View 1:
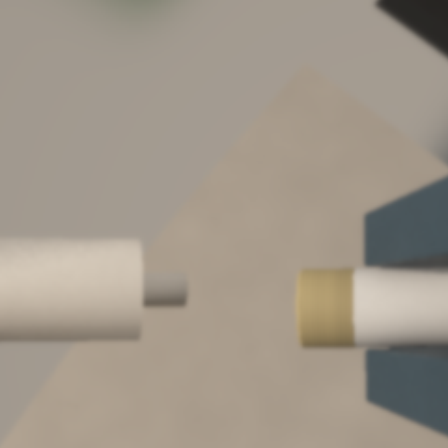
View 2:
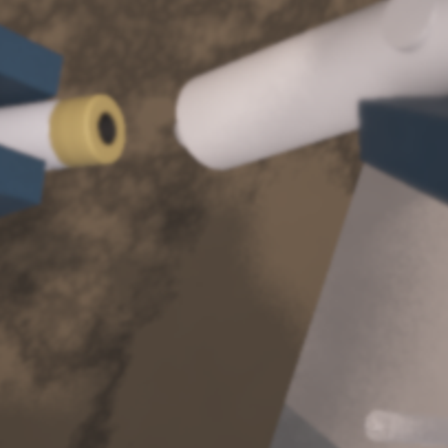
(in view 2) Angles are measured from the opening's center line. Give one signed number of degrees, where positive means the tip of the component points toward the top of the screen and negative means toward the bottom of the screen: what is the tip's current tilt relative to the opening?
-9
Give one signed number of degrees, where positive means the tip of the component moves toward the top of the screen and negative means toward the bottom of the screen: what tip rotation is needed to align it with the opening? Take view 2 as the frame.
9
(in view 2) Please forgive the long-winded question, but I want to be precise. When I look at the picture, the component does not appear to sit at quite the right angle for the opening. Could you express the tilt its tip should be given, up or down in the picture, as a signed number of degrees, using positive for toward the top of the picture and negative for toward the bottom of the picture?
+9°
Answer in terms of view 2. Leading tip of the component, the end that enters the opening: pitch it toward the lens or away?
Toward the lens
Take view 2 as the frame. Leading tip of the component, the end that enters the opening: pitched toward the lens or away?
Away
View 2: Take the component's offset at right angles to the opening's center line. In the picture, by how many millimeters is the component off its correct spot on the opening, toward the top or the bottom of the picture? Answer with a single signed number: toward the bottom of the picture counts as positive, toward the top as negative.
+1.8 mm
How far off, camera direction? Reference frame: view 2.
2.4 mm too close to the camera.
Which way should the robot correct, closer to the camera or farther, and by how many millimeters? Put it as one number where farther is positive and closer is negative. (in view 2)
+2.4 mm
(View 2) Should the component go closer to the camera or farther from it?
Farther
